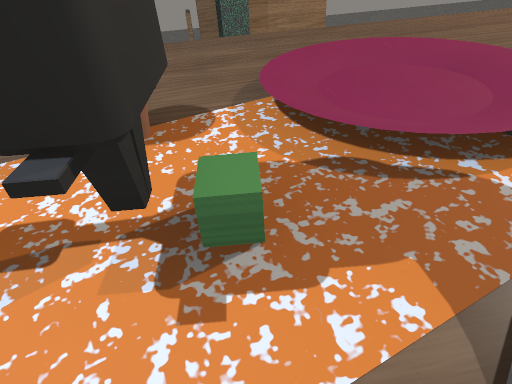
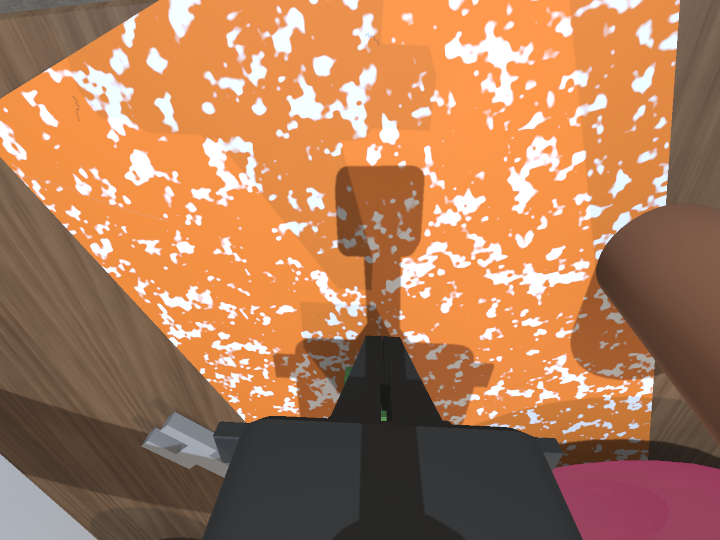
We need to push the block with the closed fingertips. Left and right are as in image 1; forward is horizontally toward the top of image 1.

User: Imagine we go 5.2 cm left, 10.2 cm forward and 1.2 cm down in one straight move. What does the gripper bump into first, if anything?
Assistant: The cup
